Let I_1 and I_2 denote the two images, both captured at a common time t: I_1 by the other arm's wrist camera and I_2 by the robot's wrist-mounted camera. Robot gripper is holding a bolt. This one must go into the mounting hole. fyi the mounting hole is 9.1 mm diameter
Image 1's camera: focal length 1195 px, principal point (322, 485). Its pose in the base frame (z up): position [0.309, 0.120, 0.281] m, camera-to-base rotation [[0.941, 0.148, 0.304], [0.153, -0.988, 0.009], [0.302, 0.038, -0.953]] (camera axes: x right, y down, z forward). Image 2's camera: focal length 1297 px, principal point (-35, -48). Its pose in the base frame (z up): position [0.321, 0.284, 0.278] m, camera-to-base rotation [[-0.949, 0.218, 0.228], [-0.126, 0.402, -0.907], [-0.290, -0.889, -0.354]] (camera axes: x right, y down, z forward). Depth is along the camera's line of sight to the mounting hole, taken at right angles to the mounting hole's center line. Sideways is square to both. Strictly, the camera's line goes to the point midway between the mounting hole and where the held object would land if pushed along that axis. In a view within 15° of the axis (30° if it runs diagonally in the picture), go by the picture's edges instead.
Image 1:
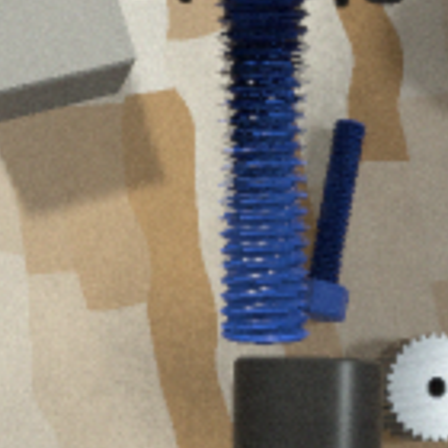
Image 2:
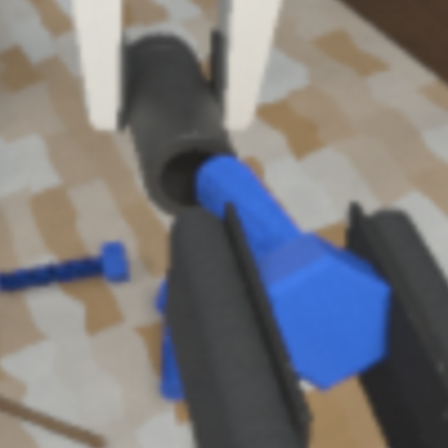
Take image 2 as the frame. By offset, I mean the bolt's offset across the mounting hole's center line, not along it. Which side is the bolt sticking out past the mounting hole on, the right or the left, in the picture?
right
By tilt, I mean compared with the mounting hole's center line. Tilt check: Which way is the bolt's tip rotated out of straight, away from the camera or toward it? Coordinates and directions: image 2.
The tip is rotated 12° away from the camera.
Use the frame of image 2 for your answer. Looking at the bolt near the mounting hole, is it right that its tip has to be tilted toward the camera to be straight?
Yes
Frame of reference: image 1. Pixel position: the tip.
(264, 337)
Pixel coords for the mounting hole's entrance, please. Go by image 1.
(308, 359)
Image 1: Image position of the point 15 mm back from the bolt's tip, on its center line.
(263, 160)
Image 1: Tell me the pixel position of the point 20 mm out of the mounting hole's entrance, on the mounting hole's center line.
(315, 129)
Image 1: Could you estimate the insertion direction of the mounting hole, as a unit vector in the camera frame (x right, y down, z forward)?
[-0.03, 1.00, 0.06]
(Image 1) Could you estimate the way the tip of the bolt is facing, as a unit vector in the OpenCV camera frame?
[-0.01, 0.96, 0.28]
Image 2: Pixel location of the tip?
(224, 183)
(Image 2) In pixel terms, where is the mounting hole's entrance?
(192, 178)
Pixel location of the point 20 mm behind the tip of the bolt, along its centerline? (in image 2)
(261, 234)
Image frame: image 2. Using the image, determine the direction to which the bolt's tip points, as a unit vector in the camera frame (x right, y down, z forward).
[-0.02, -0.12, 0.99]
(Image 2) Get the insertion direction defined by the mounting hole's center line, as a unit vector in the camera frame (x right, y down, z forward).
[0.00, -0.34, 0.94]
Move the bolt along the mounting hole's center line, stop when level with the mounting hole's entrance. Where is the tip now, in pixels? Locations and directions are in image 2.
(222, 176)
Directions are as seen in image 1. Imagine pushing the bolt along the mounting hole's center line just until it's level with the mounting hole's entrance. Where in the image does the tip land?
(264, 358)
